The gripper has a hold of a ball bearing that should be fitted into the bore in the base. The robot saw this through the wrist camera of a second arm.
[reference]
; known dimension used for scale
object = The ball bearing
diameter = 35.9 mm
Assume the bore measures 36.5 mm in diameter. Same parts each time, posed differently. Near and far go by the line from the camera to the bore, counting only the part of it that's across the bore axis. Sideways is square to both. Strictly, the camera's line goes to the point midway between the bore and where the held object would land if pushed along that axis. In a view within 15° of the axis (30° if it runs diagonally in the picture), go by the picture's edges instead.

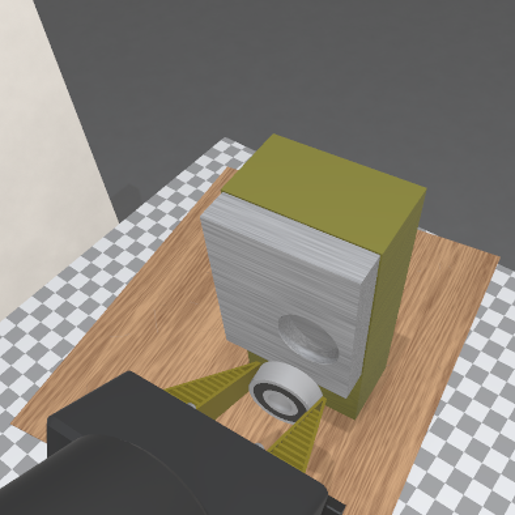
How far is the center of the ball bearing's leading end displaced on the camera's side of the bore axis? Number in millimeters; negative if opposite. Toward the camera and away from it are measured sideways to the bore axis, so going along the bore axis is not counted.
-3.0
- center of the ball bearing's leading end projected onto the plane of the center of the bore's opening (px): (315, 349)

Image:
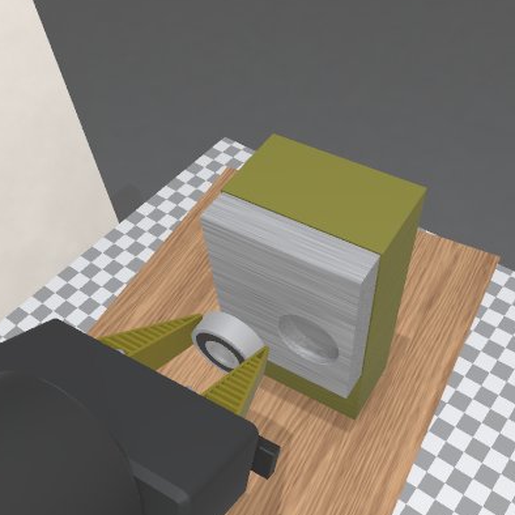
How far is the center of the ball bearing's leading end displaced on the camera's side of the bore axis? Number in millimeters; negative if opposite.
5.5
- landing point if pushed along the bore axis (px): (263, 301)
